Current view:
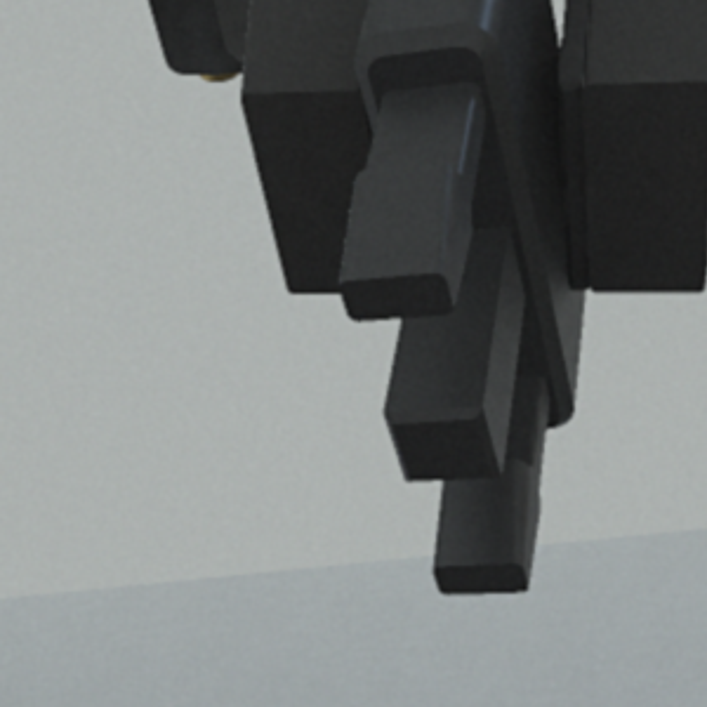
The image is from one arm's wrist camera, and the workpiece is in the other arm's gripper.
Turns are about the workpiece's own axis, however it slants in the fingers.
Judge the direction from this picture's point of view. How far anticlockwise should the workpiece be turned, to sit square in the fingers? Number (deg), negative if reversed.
-7
